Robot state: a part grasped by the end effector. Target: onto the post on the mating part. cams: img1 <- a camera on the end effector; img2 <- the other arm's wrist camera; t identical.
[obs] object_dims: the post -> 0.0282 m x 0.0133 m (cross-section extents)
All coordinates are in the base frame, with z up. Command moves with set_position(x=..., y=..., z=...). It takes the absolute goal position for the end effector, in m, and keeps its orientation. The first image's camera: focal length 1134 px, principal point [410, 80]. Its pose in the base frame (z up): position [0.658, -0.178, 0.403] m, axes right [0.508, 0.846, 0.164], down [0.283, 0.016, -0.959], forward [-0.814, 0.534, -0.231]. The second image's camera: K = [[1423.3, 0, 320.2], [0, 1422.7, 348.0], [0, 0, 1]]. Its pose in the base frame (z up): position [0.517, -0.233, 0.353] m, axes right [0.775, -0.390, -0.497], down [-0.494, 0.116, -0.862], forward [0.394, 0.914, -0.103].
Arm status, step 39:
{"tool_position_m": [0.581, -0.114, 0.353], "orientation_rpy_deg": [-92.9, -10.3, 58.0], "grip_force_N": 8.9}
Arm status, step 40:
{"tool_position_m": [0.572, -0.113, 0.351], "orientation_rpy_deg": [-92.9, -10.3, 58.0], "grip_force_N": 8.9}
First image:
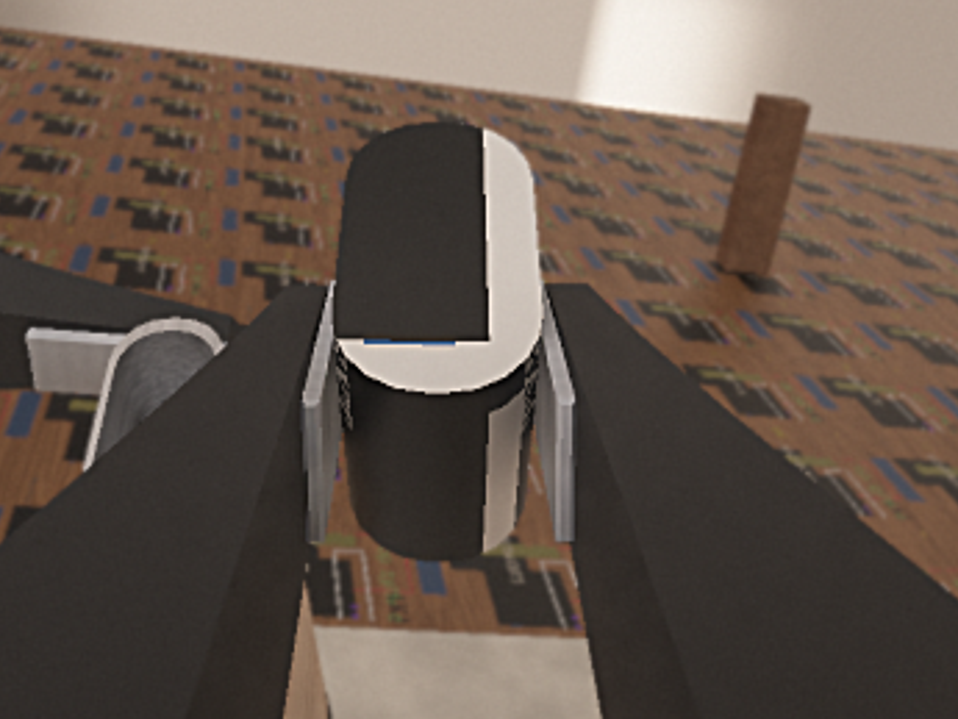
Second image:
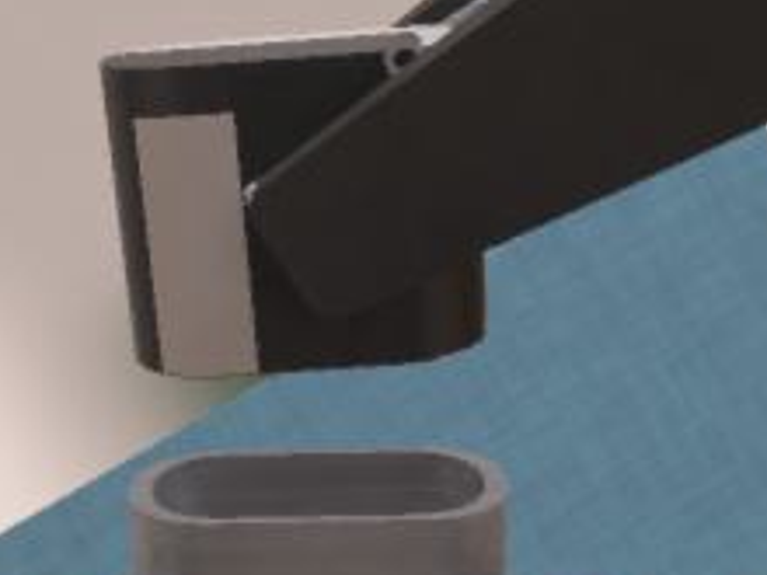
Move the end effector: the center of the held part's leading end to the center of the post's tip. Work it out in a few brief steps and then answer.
Now at [0.572, -0.113, 0.351]
Move by [-0.016, -0.026, -0.007]
x: 0.572 - 0.016 = 0.556
y: -0.113 - 0.026 = -0.139
z: 0.351 - 0.007 = 0.344
Final answer: set_position(x=0.556, y=-0.139, z=0.344)

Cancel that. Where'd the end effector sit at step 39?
[0.581, -0.114, 0.353]
